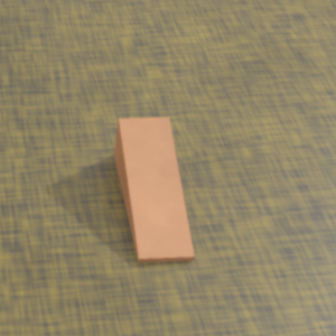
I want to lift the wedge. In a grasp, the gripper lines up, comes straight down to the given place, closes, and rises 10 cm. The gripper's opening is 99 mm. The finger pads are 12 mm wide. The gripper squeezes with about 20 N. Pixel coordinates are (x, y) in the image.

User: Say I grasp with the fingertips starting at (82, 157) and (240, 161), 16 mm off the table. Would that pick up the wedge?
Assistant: Yes
